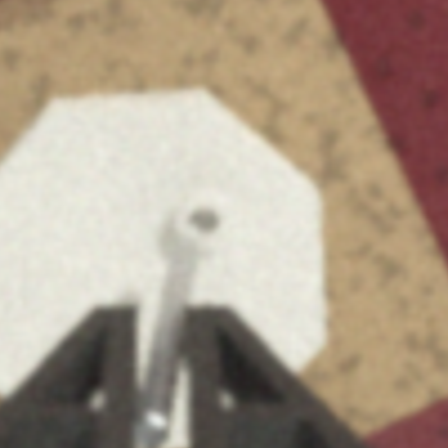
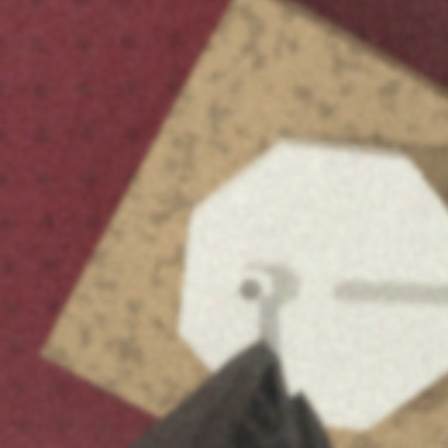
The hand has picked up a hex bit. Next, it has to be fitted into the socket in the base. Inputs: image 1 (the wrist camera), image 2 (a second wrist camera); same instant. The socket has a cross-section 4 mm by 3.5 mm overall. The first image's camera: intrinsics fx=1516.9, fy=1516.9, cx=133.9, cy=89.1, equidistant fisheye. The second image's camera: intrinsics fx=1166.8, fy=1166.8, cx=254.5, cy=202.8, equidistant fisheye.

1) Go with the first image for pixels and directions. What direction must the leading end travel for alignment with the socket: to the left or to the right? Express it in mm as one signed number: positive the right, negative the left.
+2

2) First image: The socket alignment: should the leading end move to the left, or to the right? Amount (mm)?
Right, 2 mm

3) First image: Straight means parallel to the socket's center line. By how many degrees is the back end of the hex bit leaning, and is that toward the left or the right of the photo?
4°, toward the left.

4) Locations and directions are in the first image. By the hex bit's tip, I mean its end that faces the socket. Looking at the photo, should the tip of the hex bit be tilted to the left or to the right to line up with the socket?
To the left.

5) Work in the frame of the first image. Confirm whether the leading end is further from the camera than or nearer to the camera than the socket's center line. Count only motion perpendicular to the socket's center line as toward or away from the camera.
Further

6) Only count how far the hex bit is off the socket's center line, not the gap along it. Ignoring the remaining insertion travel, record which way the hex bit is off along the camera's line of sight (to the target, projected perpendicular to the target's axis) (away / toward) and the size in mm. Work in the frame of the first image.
Away, 2 mm

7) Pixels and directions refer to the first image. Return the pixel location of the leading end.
(186, 247)

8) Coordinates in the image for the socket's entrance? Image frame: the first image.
(204, 221)

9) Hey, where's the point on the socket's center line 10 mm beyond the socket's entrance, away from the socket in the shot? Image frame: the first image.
(206, 249)

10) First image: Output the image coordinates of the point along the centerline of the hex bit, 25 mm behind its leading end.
(171, 323)

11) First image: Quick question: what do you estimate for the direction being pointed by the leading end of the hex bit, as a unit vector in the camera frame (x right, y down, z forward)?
[0.09, -0.21, 0.97]

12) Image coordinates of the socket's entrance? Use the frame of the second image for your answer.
(250, 290)

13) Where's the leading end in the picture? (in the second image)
(268, 303)

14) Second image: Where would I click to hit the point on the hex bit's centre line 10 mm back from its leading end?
(269, 330)

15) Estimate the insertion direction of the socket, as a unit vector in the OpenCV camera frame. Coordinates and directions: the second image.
[0.02, -0.23, 0.97]

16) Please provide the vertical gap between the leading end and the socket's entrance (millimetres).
4 mm

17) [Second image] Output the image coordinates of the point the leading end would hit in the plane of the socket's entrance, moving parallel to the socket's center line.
(268, 295)

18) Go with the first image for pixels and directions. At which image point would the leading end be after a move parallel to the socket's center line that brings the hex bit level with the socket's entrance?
(185, 235)

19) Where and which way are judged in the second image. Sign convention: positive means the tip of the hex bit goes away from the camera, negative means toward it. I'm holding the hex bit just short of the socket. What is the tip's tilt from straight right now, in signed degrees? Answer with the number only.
-4
